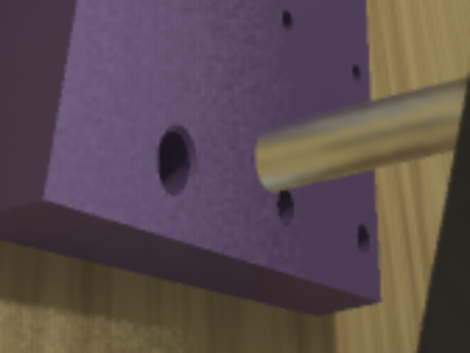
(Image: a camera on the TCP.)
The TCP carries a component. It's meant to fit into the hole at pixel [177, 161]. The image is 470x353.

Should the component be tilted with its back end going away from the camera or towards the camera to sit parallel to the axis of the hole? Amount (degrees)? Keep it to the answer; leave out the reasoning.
7° away
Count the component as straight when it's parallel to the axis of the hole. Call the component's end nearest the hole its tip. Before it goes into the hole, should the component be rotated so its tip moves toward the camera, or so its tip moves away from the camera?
It should be rotated so its tip moves toward the camera.
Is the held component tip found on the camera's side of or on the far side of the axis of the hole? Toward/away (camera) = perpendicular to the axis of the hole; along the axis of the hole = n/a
Camera's side
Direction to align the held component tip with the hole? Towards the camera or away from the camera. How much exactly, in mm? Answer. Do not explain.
15.5 mm away
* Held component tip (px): (273, 158)
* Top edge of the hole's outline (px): (175, 130)
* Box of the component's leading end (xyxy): [255, 126, 290, 192]
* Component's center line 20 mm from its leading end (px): (382, 132)
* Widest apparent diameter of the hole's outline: 64 px
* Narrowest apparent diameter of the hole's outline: 33 px
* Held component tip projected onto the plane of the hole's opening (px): (128, 194)
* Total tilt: 7°
